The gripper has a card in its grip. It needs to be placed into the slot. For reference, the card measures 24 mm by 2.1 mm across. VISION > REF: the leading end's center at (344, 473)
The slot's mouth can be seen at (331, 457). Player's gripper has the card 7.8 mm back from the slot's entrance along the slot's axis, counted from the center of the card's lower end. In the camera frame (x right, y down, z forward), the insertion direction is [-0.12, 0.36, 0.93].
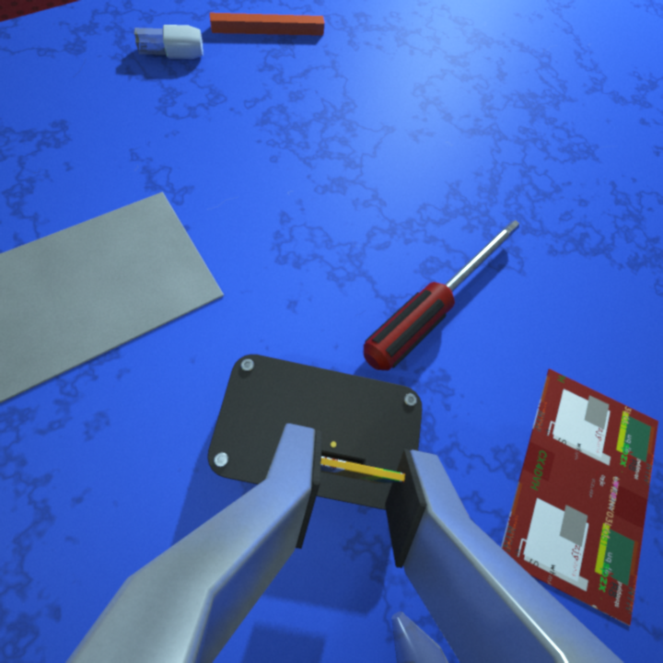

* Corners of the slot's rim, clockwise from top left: (299, 447), (364, 460), (363, 467), (297, 454)
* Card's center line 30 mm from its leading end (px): (360, 469)
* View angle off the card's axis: 9°
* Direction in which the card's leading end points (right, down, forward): [-0.12, 0.36, 0.92]
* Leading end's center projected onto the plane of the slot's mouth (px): (341, 474)
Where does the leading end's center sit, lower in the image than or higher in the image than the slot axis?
Lower
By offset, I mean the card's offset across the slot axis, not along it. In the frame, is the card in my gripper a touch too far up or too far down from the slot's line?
down
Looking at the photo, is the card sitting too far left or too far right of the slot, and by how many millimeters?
Too far right, 3.7 mm
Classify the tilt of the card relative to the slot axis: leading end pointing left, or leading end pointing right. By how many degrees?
0°
